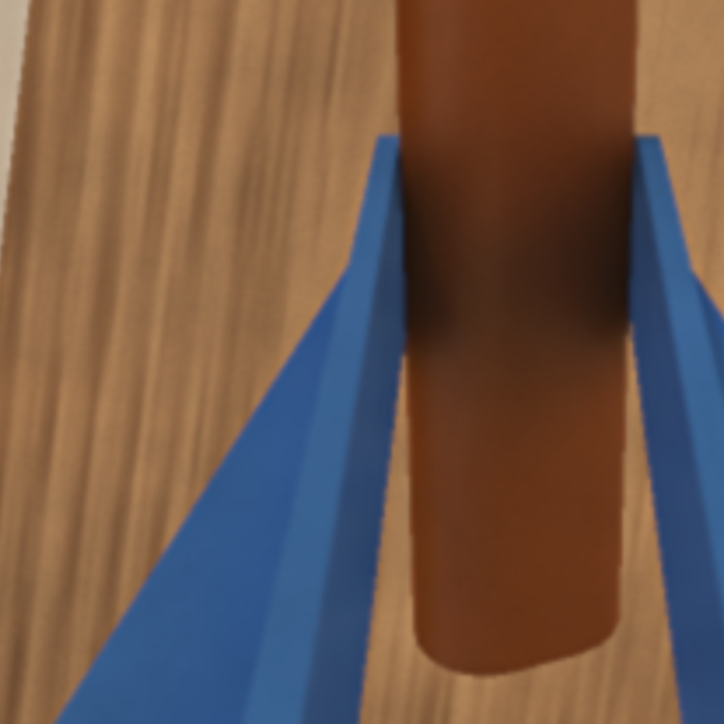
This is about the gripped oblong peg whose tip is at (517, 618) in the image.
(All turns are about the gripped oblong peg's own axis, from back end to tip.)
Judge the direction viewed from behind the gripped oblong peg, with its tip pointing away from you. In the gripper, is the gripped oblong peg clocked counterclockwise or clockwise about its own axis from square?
counterclockwise
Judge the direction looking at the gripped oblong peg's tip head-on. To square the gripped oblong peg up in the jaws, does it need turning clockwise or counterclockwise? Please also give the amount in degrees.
22° counterclockwise
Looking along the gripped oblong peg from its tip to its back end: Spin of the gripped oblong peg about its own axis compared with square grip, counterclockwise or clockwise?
clockwise
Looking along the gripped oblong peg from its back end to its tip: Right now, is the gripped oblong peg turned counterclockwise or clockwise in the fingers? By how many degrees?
22° counterclockwise
